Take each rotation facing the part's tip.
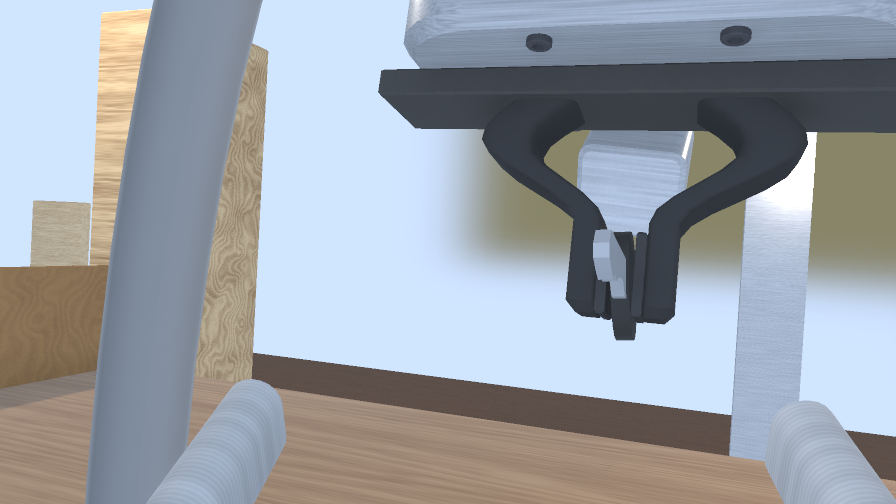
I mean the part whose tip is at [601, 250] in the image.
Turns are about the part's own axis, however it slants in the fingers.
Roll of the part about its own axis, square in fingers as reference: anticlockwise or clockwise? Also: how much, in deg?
anticlockwise, 5 degrees
